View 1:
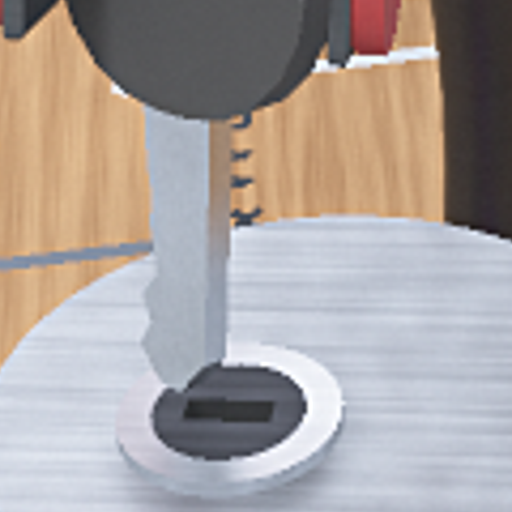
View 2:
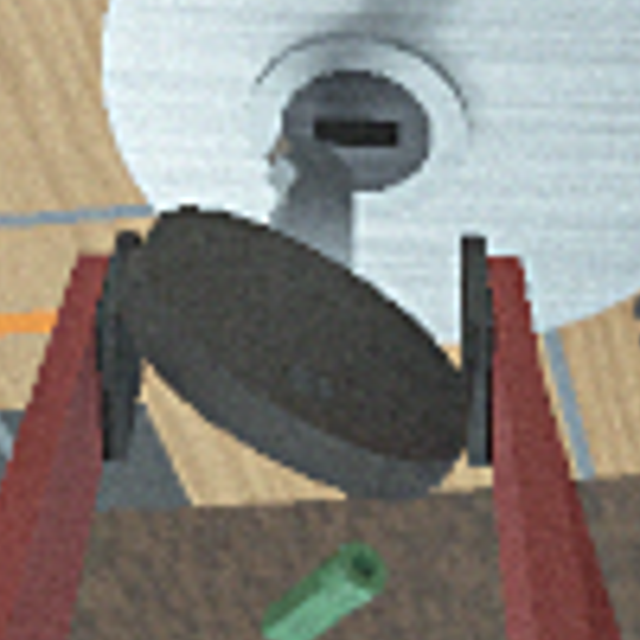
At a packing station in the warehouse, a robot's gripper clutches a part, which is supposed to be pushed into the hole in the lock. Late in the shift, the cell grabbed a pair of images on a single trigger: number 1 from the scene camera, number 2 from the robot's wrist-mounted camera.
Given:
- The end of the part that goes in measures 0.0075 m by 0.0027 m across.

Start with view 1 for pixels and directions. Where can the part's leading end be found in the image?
[182, 383]
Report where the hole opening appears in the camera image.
[228, 411]
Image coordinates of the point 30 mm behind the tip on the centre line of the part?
[188, 23]
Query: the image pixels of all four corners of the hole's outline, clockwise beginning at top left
[187, 399], [275, 401], [269, 423], [181, 420]
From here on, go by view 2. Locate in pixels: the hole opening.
[356, 132]
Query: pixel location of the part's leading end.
[311, 152]
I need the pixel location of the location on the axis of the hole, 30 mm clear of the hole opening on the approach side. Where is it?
[322, 363]
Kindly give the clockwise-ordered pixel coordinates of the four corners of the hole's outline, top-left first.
[312, 117], [400, 120], [400, 147], [312, 144]
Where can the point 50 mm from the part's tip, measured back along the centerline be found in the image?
[292, 442]
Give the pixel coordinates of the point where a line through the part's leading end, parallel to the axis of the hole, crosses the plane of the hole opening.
[314, 132]
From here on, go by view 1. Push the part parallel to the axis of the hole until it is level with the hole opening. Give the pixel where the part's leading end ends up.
[186, 411]
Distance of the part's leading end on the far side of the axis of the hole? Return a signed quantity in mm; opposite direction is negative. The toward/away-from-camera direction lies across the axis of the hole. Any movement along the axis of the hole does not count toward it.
1
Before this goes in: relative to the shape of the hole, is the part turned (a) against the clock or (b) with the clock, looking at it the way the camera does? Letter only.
b
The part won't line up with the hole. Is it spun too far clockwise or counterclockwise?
It's spun 31° too far clockwise.
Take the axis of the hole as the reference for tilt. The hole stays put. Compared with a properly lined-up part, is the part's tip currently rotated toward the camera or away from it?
The tip is rotated 13° toward the camera.
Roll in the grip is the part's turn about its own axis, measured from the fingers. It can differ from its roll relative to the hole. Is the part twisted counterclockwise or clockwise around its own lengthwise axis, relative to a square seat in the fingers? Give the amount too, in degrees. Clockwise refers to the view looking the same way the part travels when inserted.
clockwise, 31°
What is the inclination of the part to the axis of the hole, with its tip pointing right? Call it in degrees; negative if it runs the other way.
-8
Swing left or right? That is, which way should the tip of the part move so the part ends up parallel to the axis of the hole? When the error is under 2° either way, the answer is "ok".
right
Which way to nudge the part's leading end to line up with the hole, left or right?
right
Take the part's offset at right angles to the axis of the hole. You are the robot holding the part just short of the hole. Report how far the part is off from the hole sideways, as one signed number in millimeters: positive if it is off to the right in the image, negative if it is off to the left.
-4 mm
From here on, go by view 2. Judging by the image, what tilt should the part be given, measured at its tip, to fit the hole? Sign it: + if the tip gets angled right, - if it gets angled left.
3°
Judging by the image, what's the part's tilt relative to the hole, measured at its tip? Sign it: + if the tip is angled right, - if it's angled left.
-3°
